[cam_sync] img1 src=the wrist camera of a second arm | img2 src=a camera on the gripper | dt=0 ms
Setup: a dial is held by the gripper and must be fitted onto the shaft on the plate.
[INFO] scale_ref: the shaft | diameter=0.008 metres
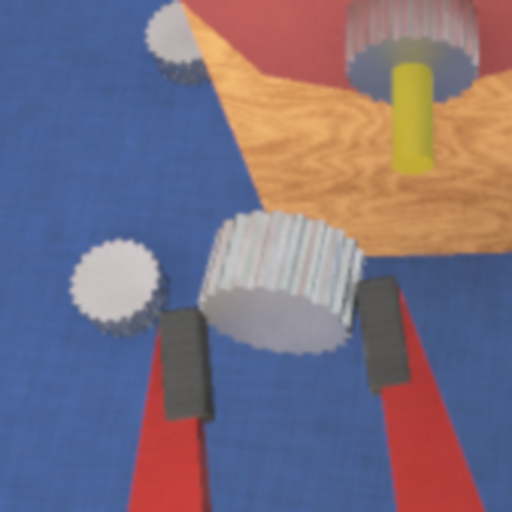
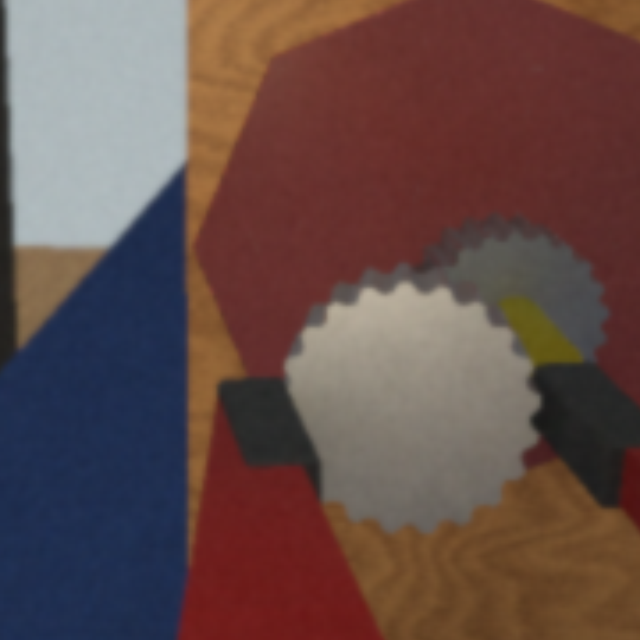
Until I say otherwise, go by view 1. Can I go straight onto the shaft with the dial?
Not yet. Swing the dial's rear end 9 deg to the right and 5 deg away from the viewer, pivoting on its leading end. Move the dial 21.8 mm to the right and 2.6 mm away from the viewer. Then guide it straight on.
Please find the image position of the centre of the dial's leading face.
(291, 249)
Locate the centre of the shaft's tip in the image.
(412, 165)
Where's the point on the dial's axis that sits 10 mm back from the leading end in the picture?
(279, 299)
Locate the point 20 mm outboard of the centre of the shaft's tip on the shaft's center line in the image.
(413, 263)
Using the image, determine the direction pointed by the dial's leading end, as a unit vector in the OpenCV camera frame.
[0.13, -0.83, 0.55]
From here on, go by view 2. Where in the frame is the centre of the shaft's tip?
(551, 368)
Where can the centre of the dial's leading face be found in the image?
(405, 378)
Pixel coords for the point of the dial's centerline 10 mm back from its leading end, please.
(406, 399)
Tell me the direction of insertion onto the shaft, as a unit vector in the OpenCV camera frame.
[0.05, -0.23, 0.97]
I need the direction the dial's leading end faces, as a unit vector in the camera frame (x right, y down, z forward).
[0.19, -0.13, 0.97]
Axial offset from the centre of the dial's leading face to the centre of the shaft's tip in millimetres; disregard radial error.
18.7 mm
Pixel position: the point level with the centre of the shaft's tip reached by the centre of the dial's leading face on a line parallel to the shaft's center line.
(383, 330)
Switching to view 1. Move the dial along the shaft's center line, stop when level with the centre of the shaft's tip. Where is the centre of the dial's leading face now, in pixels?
(295, 156)
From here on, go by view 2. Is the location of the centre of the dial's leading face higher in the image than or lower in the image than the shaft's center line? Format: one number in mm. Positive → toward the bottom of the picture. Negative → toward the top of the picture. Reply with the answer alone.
-4.7
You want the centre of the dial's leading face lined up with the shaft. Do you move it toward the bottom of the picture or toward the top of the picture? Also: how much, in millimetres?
4.7 mm down
